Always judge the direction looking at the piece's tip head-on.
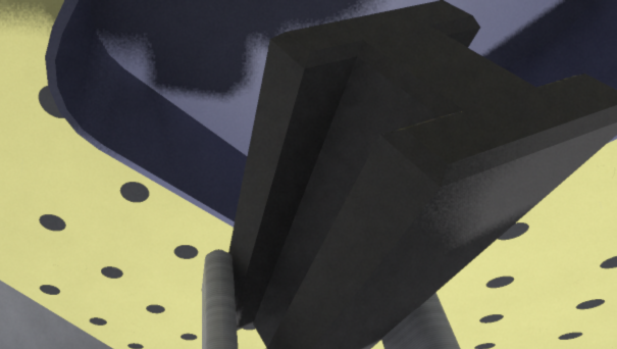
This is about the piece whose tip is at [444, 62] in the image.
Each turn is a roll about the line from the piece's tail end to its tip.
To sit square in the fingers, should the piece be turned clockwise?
yes

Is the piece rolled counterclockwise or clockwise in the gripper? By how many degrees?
25 degrees counterclockwise
